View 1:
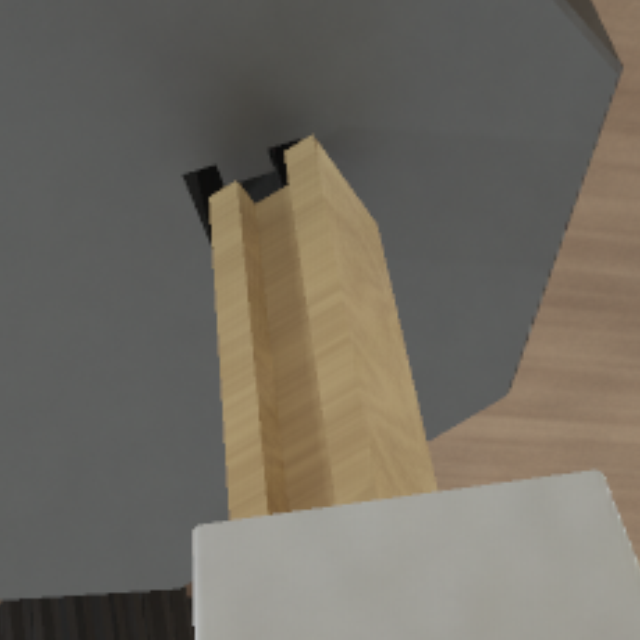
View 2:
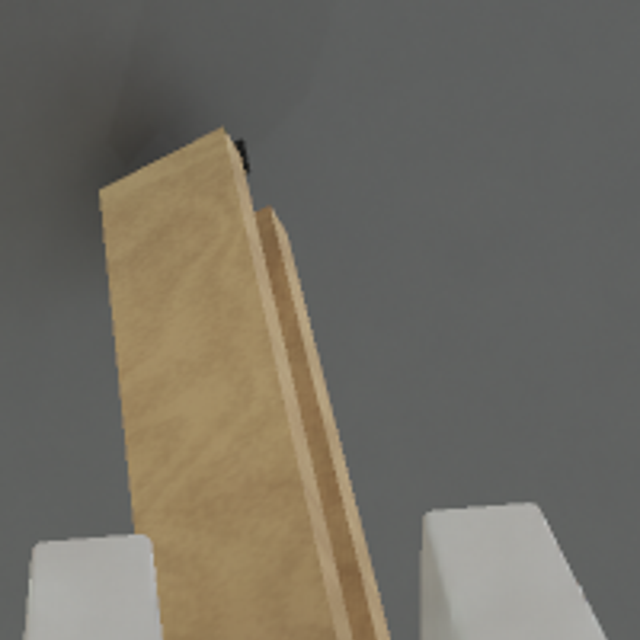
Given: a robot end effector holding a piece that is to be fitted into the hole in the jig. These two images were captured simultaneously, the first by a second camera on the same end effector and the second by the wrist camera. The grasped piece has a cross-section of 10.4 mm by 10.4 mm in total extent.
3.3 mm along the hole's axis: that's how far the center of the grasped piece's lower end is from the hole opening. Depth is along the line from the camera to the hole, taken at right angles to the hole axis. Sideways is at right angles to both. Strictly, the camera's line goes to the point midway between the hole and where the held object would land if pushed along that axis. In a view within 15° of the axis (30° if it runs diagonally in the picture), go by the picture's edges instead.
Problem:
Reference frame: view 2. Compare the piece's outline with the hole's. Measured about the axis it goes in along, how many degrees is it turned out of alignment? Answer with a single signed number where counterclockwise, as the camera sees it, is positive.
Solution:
+17 degrees

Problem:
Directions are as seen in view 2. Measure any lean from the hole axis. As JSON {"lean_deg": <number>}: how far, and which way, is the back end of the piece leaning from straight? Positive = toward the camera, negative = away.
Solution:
{"lean_deg": 7}

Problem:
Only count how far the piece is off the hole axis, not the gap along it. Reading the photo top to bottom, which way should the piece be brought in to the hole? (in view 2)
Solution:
Toward the bottom

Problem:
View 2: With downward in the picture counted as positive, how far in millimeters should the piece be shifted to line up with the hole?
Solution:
+0.7 mm

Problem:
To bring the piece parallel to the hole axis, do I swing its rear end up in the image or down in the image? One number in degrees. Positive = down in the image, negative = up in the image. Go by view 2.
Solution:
-17

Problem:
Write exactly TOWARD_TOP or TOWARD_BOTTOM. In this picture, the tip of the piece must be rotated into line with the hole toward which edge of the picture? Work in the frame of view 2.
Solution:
TOWARD_BOTTOM

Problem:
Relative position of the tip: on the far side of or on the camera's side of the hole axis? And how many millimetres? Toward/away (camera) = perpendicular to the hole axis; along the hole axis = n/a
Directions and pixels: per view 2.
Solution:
Camera's side, 3.0 mm

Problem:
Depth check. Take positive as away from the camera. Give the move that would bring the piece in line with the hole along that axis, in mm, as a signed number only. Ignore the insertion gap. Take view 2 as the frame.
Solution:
+3.0

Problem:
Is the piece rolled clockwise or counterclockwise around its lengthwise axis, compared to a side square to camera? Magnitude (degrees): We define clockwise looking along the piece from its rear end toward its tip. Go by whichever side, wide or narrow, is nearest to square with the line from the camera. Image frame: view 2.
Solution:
Counterclockwise, 19°

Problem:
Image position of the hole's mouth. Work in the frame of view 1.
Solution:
[256, 197]

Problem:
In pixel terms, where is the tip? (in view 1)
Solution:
[293, 207]

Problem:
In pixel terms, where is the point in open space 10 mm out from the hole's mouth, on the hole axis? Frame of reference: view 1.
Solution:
[277, 279]

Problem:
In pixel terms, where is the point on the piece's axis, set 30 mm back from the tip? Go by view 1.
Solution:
[321, 399]

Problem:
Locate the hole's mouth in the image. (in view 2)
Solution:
[194, 222]

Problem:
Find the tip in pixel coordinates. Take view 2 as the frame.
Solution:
[193, 208]

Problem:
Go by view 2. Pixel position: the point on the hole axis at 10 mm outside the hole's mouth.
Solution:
[246, 271]

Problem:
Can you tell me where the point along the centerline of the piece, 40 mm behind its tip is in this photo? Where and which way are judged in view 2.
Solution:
[251, 529]

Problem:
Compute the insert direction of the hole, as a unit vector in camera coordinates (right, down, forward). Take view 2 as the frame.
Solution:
[-0.35, -0.33, 0.87]

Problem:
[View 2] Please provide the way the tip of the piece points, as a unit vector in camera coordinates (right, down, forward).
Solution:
[-0.06, -0.45, 0.89]

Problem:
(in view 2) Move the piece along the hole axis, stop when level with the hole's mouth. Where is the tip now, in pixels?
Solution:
[176, 193]

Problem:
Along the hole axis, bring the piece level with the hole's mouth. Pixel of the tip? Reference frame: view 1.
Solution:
[286, 181]
